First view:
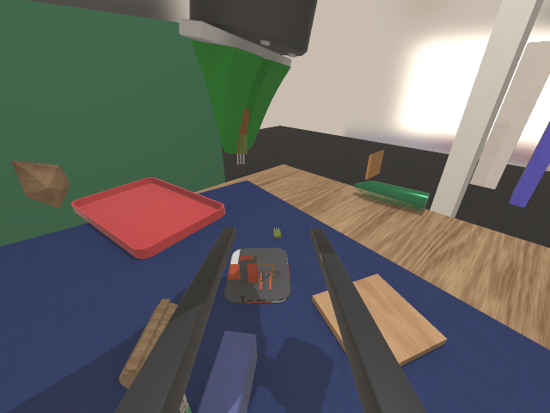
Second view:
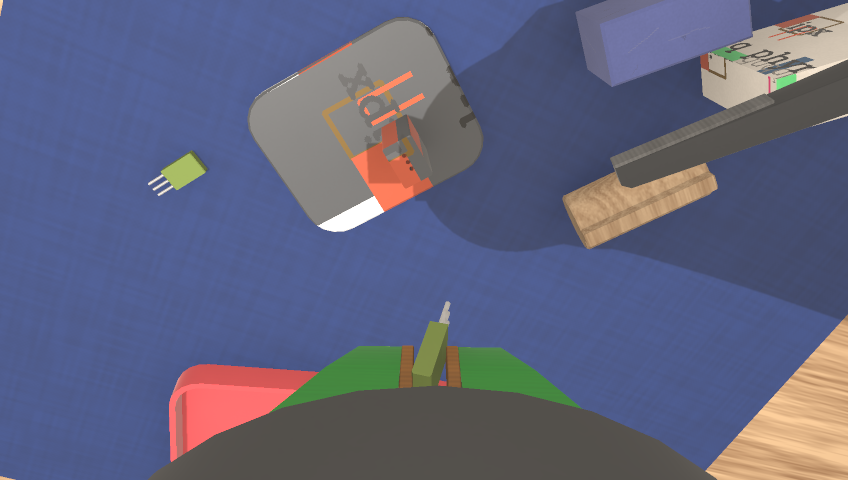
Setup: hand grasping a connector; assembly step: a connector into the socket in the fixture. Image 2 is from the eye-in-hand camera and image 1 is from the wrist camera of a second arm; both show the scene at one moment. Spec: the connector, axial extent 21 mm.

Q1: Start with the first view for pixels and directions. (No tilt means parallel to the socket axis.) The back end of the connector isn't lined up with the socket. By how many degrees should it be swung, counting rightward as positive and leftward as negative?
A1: -4°

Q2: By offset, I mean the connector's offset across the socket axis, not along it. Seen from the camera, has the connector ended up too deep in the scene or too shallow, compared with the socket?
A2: Too shallow

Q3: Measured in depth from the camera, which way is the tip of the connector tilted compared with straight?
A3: Toward the camera

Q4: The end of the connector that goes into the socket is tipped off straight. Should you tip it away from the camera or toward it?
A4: away

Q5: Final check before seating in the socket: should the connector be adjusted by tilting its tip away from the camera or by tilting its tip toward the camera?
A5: It should be adjusted by tilting its tip 21° away from the camera.
